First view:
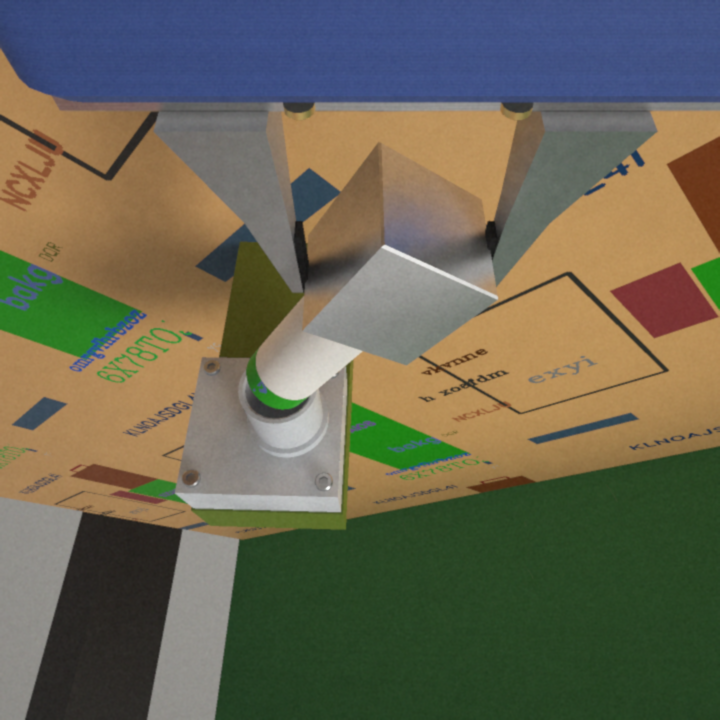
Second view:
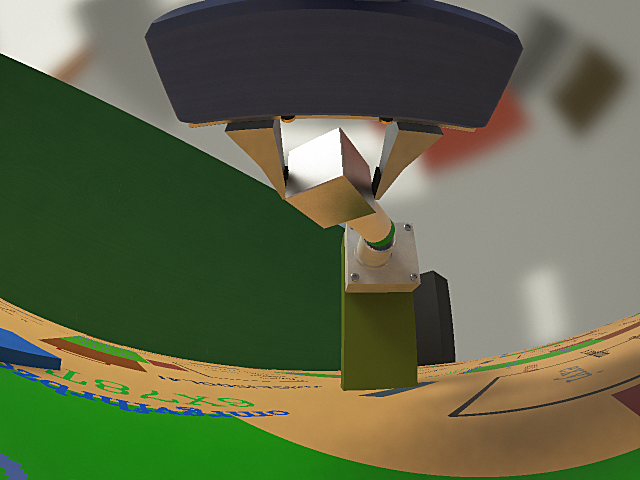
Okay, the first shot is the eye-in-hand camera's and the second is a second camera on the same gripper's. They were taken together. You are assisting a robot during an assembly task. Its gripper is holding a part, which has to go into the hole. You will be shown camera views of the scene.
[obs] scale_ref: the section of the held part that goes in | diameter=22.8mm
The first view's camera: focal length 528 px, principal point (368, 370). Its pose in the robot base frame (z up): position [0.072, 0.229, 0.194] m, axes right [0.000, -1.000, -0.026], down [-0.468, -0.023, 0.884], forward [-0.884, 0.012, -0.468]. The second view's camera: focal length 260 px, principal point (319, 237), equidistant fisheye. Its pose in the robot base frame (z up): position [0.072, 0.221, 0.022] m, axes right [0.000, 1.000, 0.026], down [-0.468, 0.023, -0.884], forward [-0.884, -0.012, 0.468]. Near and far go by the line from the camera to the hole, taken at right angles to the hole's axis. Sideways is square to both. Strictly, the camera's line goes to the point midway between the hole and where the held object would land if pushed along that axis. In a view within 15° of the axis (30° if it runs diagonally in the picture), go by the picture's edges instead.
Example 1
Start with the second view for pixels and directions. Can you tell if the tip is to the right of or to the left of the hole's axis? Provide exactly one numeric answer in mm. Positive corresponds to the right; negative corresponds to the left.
0

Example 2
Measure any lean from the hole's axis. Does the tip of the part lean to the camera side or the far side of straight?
It leans to the far side, by 18°.

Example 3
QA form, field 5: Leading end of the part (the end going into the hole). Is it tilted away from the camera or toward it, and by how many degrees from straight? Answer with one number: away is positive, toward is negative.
18°

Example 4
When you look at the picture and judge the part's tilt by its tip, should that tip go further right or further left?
The tip should go further left.

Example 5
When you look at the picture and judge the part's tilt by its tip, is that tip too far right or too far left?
The tip is too far right.

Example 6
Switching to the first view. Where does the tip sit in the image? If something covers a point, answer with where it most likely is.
(275, 380)

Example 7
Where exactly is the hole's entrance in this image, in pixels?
(277, 387)

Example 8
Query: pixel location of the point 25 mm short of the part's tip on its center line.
(309, 347)

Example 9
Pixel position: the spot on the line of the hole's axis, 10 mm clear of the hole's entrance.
(273, 373)

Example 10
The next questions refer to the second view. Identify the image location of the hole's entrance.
(379, 236)

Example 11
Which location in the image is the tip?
(380, 232)

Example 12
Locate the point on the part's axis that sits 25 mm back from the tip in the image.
(367, 217)

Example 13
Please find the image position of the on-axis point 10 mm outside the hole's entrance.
(382, 229)

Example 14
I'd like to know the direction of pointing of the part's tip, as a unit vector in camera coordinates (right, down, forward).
[0.54, 0.36, 0.76]

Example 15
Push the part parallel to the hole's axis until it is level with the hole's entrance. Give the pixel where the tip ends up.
(379, 236)

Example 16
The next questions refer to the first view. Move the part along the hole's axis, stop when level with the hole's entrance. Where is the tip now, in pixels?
(278, 387)
